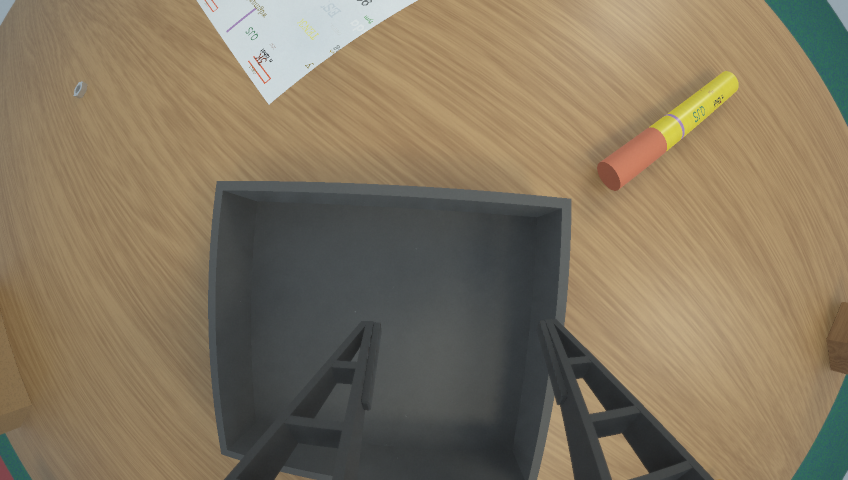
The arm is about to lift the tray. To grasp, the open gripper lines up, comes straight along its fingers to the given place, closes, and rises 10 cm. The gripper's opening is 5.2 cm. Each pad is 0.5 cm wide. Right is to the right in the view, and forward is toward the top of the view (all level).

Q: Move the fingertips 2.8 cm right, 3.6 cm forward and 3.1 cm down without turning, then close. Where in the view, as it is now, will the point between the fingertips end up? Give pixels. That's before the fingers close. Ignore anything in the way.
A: [519, 224]

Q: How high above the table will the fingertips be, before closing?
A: 1.5 cm

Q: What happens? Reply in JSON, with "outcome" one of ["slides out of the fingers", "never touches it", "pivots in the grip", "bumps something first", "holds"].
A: {"outcome": "holds"}

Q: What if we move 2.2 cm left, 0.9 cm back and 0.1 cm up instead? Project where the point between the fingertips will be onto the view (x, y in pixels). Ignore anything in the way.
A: [393, 355]

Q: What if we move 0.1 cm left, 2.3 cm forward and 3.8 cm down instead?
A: [451, 257]

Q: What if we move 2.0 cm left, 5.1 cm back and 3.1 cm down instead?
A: [406, 420]

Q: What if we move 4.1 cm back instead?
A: [457, 437]
